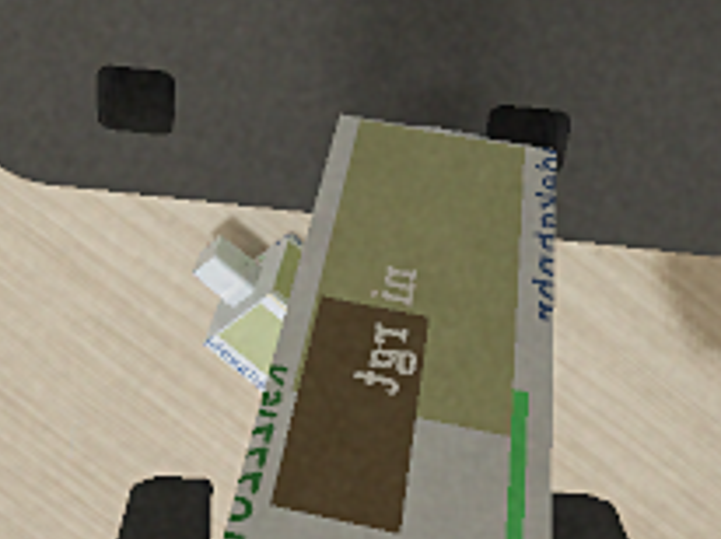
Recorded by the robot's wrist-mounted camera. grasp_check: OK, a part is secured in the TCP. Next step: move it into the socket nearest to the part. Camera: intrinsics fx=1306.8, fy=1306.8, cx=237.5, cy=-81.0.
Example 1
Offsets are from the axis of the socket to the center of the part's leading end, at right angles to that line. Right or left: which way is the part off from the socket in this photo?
It's off to the left.

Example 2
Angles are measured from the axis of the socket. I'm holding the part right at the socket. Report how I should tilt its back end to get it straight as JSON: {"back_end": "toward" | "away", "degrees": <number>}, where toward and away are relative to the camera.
{"back_end": "away", "degrees": 3}

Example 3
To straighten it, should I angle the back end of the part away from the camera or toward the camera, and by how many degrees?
Away from the camera, 3 degrees

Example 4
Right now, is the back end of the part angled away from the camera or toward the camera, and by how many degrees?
Toward the camera, 3 degrees

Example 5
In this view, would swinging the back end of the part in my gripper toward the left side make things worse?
Yes
